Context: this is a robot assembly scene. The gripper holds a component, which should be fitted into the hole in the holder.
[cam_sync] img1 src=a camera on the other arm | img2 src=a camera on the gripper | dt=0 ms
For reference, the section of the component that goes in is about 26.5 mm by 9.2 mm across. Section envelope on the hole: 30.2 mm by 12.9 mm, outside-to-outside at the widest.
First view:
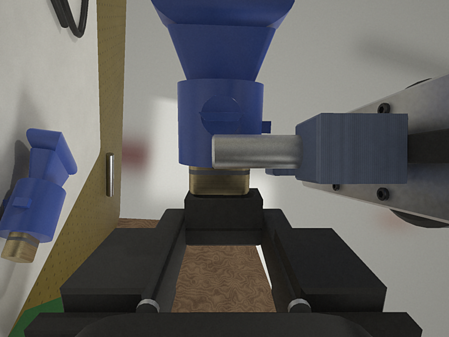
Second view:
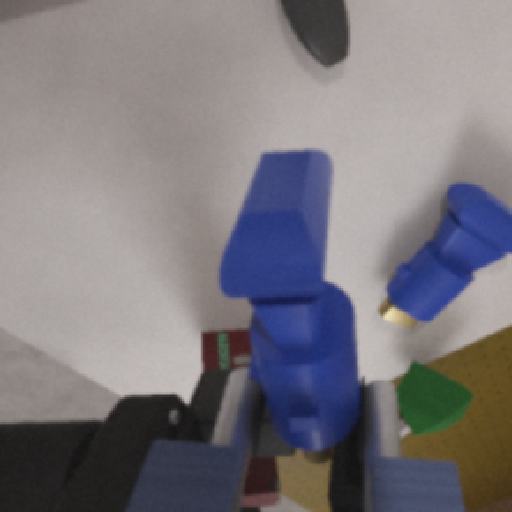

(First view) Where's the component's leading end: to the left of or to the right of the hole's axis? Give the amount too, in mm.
2 mm left
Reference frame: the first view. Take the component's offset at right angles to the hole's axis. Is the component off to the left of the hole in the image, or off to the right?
It's off to the left.
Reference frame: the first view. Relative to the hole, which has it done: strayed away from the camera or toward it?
toward
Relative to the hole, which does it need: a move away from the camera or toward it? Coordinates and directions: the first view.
away
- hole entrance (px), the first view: [223, 193]
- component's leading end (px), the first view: [219, 191]
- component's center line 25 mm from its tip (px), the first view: [220, 135]
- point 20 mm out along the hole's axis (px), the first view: [223, 153]
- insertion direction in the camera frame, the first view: [0.00, 0.98, 0.21]
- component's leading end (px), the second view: [320, 429]
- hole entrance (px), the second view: [362, 443]
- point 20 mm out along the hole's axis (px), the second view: [358, 401]
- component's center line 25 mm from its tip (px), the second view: [311, 373]
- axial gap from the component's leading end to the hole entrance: 5 mm
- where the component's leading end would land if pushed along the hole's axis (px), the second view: [322, 439]
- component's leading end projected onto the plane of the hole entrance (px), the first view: [219, 202]
